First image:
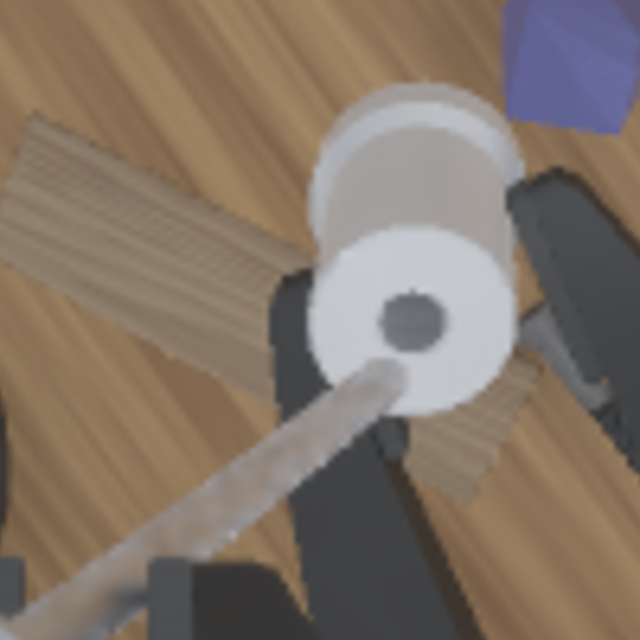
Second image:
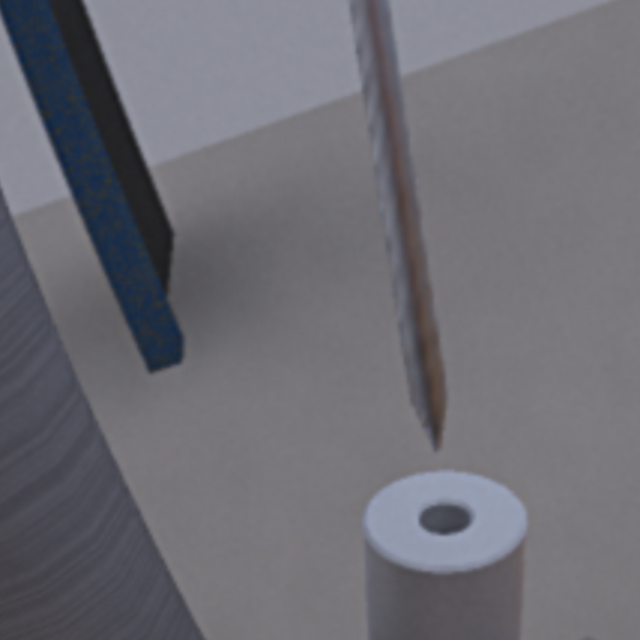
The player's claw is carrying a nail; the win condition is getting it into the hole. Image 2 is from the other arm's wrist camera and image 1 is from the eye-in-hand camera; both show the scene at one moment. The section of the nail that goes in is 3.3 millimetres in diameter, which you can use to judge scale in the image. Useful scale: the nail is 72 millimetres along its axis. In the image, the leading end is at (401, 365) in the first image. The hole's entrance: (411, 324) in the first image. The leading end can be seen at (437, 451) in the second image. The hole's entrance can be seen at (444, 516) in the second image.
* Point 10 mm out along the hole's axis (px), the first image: (408, 377)
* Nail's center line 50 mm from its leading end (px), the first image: (148, 563)
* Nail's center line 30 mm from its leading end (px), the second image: (385, 108)
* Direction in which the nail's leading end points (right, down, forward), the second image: [0.15, 0.99, 0.01]
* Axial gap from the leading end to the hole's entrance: 7.2 mm
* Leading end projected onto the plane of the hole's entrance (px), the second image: (437, 516)
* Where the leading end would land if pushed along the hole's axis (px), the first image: (403, 328)
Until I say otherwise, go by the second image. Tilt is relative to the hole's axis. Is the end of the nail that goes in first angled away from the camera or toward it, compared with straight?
toward
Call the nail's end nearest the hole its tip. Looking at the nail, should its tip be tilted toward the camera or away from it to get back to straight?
away
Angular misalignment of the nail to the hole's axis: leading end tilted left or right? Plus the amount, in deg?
Right, 8°
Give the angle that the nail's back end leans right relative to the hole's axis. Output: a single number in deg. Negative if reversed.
-8
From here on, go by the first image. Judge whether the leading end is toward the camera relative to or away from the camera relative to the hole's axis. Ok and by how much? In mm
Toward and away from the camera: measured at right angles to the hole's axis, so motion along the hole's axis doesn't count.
Away, 0.3 mm
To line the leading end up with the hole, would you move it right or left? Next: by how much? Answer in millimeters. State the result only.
Right, 0.5 mm
